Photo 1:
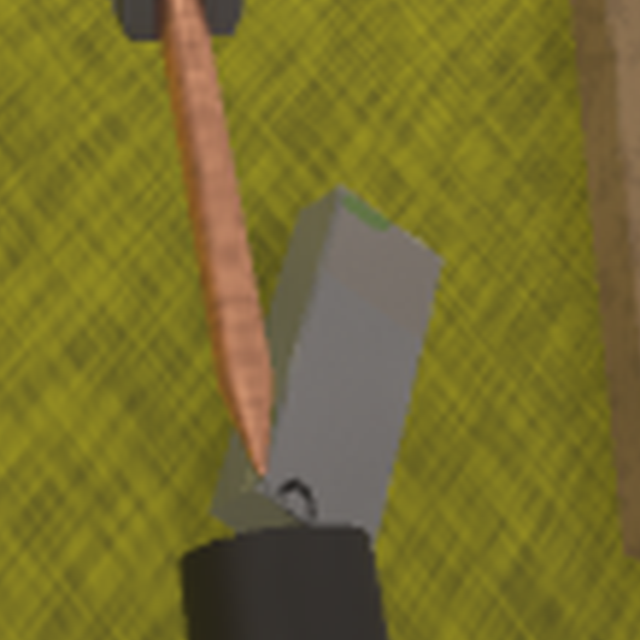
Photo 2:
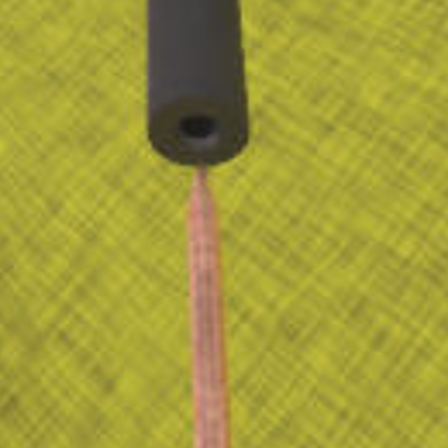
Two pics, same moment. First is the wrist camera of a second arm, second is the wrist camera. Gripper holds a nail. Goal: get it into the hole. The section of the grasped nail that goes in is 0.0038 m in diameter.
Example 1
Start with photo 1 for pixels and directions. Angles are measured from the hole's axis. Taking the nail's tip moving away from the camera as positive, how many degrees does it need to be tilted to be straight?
7.3°

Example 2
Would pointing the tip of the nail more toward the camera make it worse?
Yes

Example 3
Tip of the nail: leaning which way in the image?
Right

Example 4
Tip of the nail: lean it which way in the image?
Left

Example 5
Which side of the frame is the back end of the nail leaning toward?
Left
